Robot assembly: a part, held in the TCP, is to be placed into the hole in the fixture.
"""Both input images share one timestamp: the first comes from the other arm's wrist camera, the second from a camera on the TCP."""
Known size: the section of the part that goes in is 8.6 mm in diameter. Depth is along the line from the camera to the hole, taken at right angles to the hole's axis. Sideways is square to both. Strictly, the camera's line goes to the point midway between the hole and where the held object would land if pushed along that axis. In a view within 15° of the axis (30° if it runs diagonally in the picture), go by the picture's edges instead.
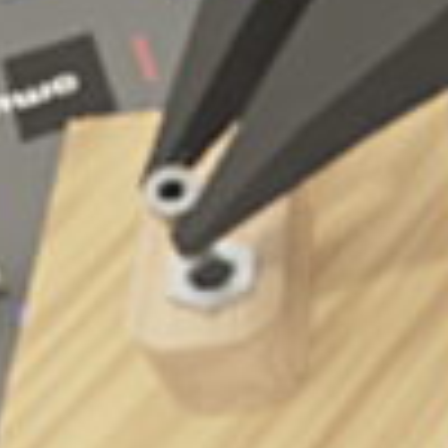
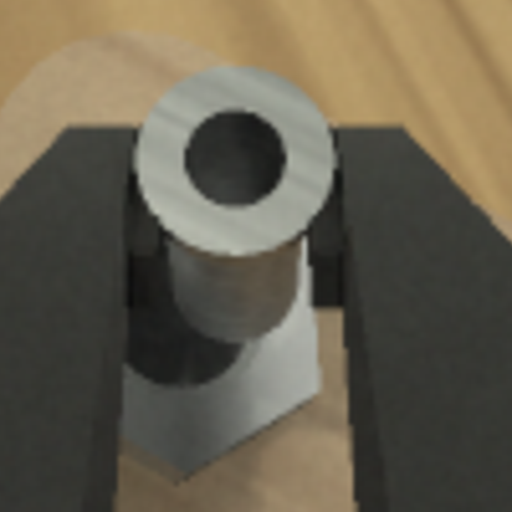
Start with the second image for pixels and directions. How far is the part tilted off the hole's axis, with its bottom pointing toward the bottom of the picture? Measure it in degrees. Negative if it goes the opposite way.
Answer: 0
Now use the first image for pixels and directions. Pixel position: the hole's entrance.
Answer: (211, 271)
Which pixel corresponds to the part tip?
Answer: (196, 248)
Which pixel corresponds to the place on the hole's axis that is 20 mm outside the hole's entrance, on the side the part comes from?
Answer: (184, 212)
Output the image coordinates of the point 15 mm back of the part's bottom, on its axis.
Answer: (181, 212)
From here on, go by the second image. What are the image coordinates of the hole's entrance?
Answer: (180, 310)
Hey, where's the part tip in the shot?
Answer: (235, 279)
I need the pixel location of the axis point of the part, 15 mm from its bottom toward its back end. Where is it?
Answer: (235, 206)
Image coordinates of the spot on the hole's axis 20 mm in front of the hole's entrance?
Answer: (239, 220)
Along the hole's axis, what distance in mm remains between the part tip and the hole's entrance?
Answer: 6.0 mm
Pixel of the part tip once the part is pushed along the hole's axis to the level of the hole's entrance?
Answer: (217, 304)
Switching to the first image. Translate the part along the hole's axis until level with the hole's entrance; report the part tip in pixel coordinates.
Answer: (204, 265)
